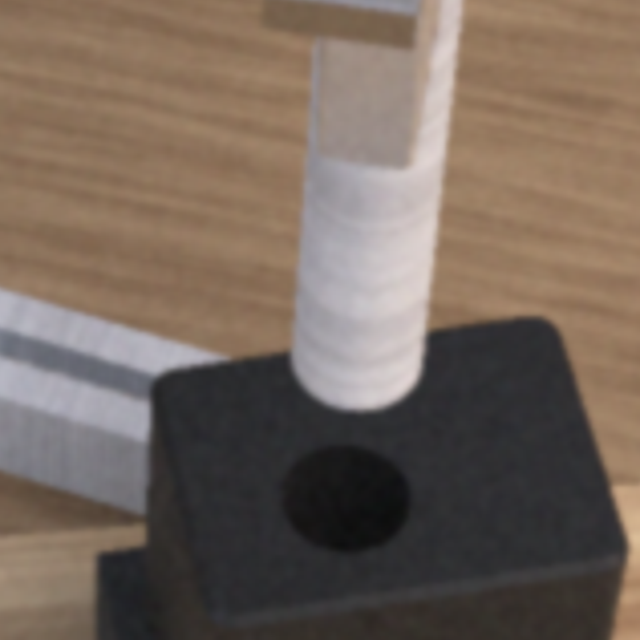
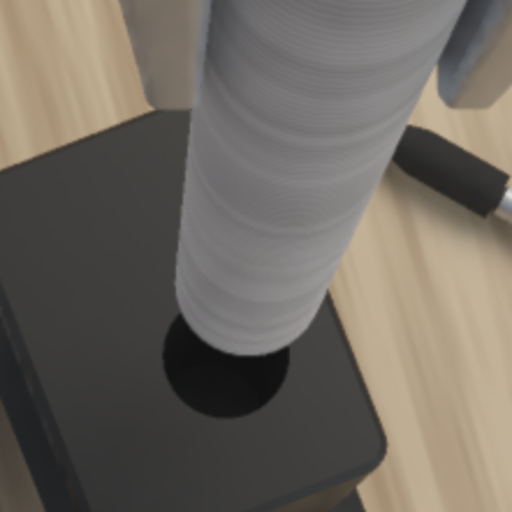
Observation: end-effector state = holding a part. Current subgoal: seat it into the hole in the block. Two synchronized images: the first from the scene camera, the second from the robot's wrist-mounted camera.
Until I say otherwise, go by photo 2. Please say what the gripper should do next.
It's lined up and straight, so push it straight in.
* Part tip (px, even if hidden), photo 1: (355, 367)
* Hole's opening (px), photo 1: (346, 498)
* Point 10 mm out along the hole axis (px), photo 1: (350, 454)
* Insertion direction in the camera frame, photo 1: [0.00, 0.62, 0.78]
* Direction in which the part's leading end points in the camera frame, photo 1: [0.00, 0.62, 0.78]
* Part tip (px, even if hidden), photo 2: (247, 287)
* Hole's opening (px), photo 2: (226, 355)
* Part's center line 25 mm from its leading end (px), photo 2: (272, 198)
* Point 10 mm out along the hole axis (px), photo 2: (232, 333)
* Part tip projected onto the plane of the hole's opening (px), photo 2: (227, 358)
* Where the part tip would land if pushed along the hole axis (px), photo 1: (342, 498)
